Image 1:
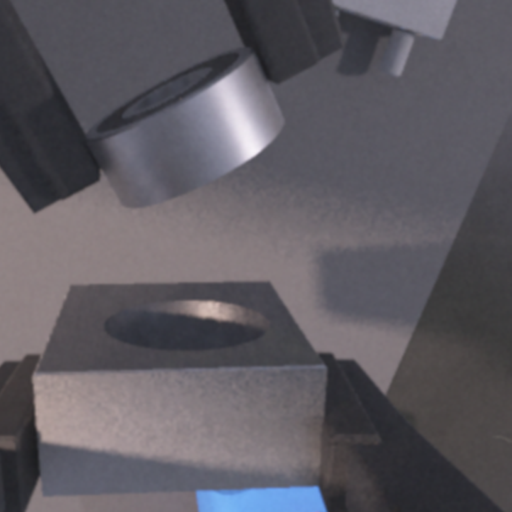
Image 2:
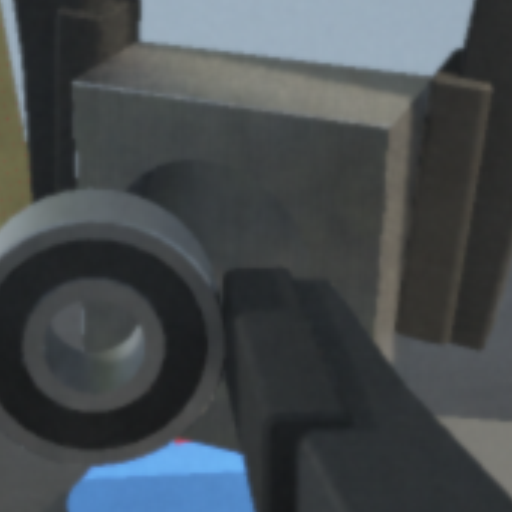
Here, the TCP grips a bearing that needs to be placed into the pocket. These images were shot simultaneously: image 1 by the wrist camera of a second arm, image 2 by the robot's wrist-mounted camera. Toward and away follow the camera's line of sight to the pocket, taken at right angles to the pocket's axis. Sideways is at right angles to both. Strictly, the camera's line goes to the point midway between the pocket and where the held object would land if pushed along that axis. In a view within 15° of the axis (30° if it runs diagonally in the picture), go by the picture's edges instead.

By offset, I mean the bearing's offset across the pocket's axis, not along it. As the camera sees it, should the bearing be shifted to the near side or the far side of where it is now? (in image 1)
the far side

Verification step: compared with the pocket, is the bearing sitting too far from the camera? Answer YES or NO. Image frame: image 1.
NO

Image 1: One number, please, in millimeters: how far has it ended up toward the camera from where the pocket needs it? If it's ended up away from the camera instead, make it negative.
+6.3 mm

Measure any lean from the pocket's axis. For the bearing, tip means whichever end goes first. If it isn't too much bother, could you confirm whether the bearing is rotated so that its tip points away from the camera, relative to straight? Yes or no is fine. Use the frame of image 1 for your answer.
Yes

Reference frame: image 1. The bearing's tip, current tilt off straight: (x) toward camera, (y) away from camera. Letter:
y

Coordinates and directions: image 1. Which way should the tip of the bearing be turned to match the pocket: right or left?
Left

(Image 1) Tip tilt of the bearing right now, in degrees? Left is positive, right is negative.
-26.3°

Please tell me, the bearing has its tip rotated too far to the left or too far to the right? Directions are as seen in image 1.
Too far to the right.

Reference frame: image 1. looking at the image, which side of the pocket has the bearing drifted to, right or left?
right

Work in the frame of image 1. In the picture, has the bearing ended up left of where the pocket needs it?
No
